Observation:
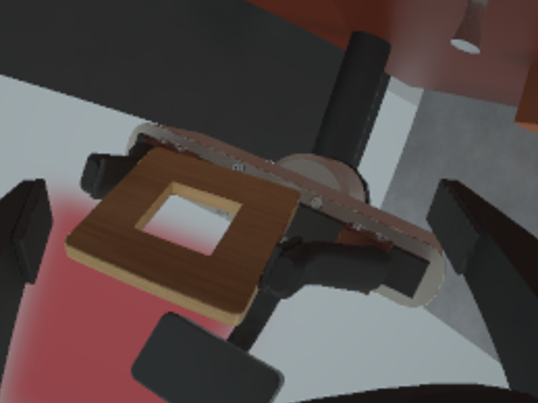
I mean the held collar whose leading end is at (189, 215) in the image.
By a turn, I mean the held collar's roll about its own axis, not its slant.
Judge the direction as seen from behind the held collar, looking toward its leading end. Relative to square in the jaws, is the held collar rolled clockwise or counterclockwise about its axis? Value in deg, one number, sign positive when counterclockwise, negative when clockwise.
-9
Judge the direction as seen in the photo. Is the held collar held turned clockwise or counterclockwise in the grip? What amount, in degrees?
Counterclockwise, 9 degrees
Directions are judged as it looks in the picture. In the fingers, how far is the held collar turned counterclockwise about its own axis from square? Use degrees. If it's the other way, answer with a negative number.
9
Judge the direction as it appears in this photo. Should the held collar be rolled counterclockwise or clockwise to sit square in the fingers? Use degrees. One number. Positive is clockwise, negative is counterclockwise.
9
